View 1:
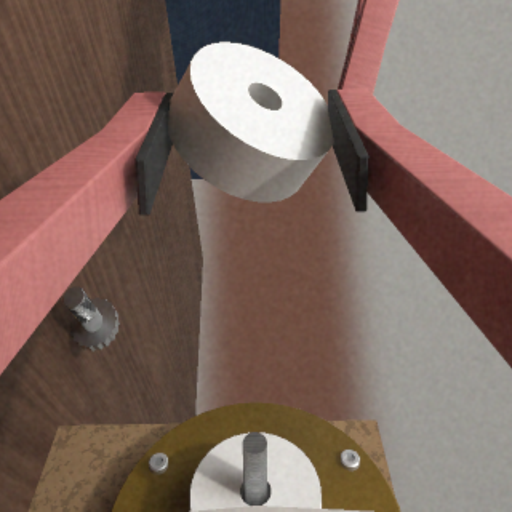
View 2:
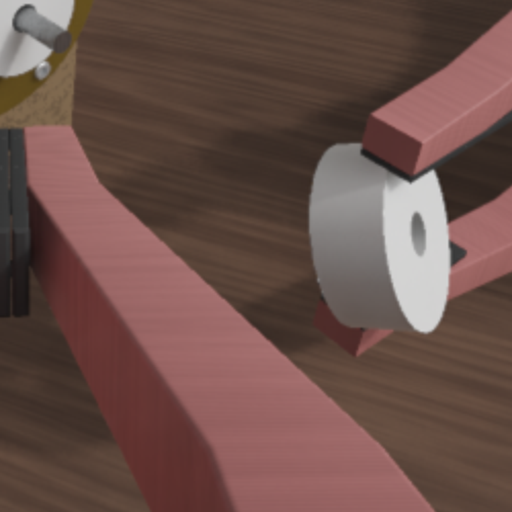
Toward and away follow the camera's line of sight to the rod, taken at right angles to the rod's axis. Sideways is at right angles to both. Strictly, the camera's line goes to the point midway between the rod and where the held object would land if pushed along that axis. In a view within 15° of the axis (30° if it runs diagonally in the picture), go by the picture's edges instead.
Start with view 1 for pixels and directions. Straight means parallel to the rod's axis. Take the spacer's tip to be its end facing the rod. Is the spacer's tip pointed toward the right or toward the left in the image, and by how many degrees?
Toward the left, 27°
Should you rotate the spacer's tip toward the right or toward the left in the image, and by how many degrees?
Toward the right, 27°
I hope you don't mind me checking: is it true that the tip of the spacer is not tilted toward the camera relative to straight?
Yes
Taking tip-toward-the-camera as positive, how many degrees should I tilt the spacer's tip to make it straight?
19 degrees
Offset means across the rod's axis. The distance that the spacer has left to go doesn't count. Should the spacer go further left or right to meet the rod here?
right
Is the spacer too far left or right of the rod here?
left
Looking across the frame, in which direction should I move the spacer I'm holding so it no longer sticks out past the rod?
To the right.
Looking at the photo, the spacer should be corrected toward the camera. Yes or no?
No
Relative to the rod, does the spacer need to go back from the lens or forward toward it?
Back from the lens, 1 mm.
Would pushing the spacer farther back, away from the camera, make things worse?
No
